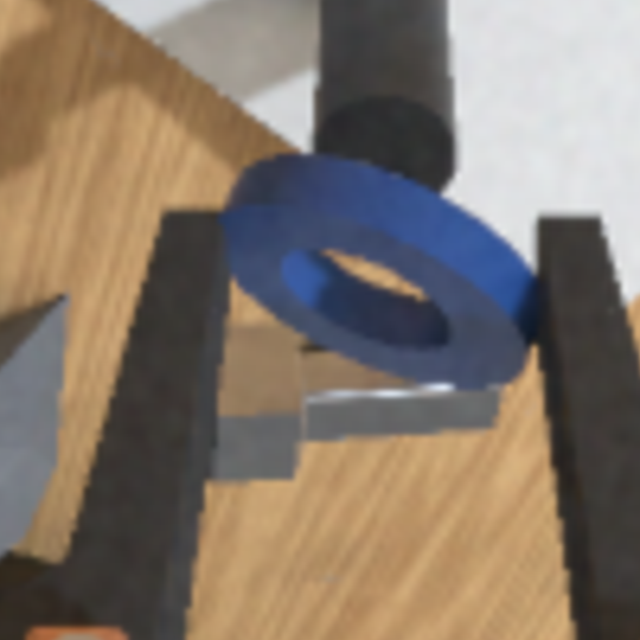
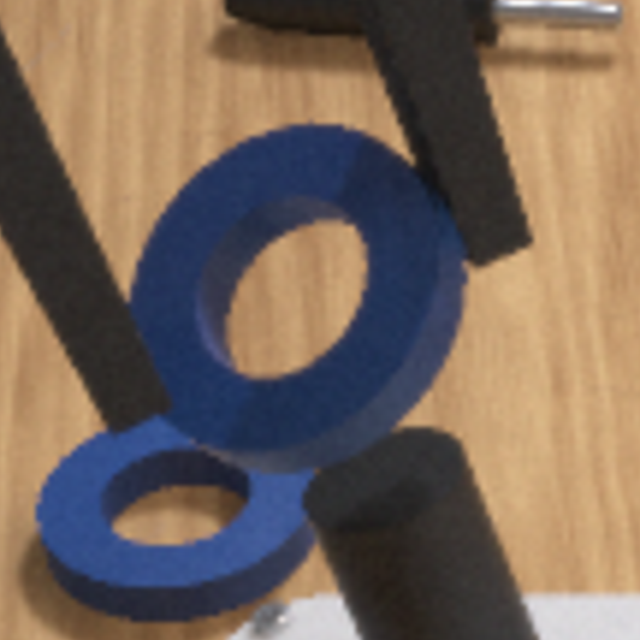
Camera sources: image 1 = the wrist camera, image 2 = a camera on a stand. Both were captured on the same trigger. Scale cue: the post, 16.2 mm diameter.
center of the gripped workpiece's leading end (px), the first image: (385,248)
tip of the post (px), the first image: (384,157)
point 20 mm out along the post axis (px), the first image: (384,284)
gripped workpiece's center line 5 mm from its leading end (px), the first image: (367,294)
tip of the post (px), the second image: (384,479)
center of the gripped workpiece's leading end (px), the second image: (311,310)
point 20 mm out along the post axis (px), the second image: (312,306)
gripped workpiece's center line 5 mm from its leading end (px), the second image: (284,289)
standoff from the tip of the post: 18 mm
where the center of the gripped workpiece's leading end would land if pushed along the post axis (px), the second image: (376,465)
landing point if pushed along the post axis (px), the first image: (385,136)

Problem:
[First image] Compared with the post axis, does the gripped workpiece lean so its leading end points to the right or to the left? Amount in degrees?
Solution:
21° right

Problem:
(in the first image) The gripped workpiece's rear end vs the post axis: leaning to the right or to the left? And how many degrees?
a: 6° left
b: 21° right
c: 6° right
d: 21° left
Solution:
d

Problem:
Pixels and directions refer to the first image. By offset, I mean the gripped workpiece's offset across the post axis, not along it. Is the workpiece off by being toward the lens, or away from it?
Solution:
Toward the lens, 3 mm.

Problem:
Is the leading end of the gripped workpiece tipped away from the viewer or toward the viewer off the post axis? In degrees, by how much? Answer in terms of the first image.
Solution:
24° toward

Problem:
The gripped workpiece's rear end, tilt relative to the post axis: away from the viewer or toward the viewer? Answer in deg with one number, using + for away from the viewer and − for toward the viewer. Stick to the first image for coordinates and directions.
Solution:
24

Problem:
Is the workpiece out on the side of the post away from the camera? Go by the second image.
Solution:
Yes

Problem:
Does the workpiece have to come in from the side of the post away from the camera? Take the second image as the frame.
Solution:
Yes
